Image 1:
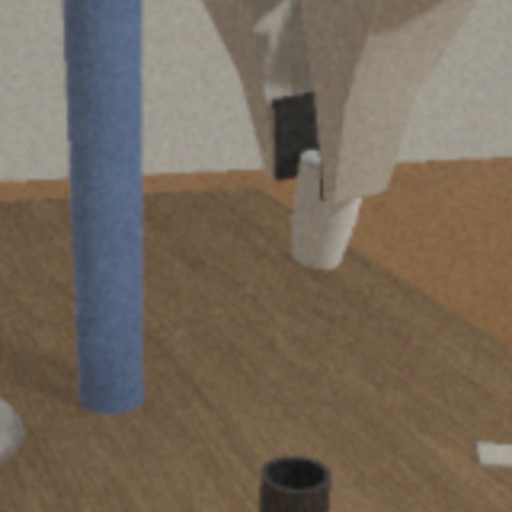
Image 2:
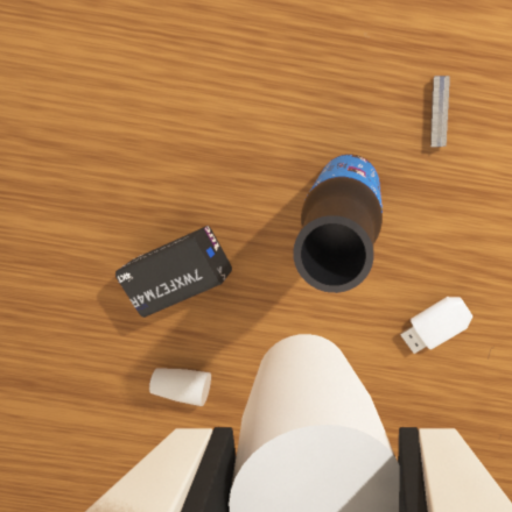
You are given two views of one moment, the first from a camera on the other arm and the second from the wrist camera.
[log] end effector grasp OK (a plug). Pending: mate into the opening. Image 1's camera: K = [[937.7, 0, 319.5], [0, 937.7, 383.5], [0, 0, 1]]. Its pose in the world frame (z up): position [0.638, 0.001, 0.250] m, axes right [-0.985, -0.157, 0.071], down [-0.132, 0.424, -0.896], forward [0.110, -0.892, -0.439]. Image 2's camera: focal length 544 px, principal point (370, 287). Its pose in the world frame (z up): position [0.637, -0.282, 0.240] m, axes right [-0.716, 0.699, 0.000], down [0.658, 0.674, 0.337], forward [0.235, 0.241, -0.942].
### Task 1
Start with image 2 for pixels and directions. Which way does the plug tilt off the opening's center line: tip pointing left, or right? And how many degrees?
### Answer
10 degrees left

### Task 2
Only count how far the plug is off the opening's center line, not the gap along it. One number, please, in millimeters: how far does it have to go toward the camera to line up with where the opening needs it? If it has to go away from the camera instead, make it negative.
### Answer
-1.6 mm

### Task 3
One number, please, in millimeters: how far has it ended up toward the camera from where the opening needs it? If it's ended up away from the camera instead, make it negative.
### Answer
+1.6 mm

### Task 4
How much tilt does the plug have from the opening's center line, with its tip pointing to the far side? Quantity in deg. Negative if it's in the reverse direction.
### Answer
3
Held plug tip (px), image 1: (315, 257)
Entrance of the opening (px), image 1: (296, 473)
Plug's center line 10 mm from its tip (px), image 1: (322, 226)
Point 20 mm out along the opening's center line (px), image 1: (300, 419)
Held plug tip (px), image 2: (303, 375)
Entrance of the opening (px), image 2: (333, 255)
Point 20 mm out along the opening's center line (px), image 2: (328, 277)
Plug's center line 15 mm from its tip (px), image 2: (310, 428)
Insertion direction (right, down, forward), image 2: [0.00, -0.34, 0.94]
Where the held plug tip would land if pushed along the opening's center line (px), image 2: (333, 249)
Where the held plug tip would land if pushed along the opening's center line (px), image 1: (300, 472)

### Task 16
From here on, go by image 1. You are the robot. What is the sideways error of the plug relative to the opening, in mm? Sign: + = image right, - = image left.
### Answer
+1.3 mm
